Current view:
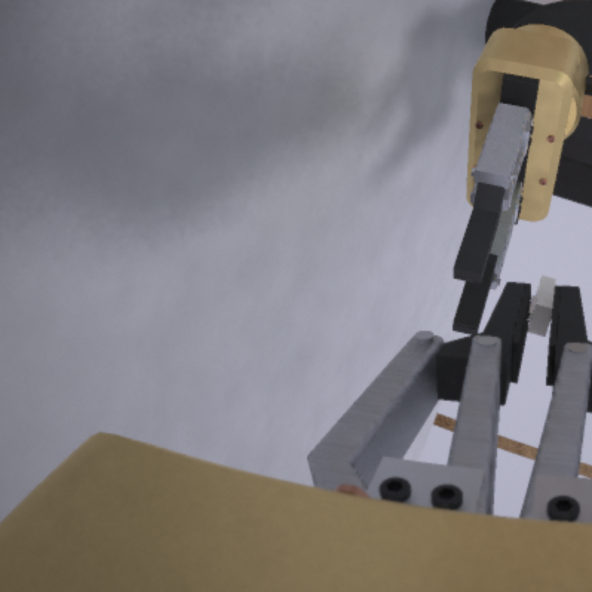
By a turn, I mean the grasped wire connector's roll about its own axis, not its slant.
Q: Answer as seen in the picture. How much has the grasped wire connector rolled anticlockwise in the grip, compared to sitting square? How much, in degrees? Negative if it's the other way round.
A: -12.8
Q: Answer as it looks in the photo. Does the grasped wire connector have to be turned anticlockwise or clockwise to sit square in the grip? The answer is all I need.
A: anticlockwise
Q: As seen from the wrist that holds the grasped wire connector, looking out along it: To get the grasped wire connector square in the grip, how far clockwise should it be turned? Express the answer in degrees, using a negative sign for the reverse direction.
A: -12.8
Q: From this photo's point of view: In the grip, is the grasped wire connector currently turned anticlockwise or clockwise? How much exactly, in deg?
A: clockwise, 12.8°
